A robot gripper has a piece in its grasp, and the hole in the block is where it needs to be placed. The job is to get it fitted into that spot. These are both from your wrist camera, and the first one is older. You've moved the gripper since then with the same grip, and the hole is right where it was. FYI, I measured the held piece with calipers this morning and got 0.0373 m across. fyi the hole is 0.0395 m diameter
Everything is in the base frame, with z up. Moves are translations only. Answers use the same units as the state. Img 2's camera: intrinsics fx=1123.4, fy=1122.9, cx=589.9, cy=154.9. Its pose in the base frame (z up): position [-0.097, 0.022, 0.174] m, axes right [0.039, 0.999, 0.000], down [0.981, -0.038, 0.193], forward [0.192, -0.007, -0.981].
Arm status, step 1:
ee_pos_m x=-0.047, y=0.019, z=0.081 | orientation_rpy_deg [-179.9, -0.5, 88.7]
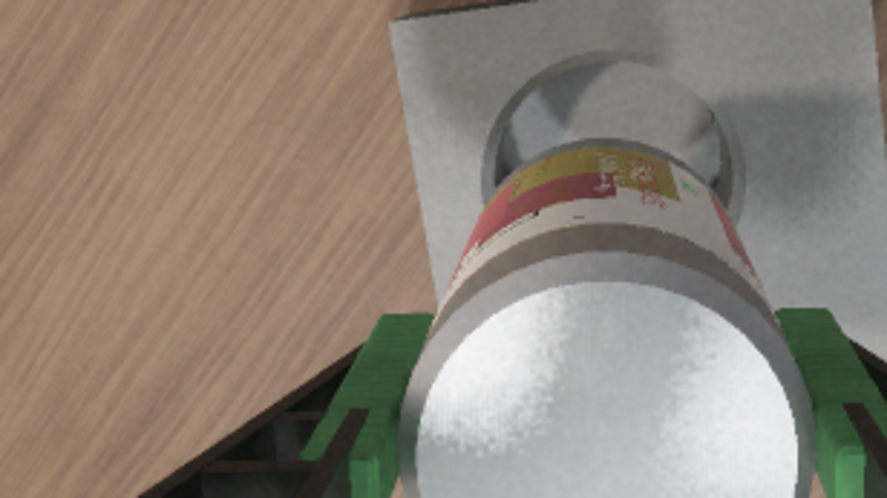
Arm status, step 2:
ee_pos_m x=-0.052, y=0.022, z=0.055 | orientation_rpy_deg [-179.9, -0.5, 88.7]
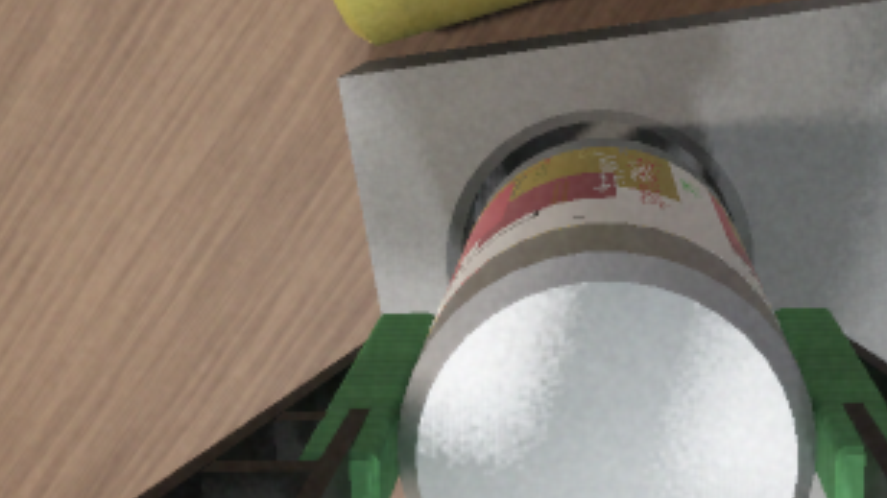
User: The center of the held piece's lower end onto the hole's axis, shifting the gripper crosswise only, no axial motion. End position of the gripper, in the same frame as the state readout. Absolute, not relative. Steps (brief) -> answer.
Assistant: Now at x=-0.052, y=0.022, z=0.055
Move by x=0.000, y=-0.001, z=0.000
x: -0.052 + 0.000 = -0.052
y: 0.022 - 0.001 = 0.021
z: 0.055 + 0.000 = 0.055
So: x=-0.052, y=0.021, z=0.055
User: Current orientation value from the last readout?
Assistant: [-179.9, -0.5, 88.7]
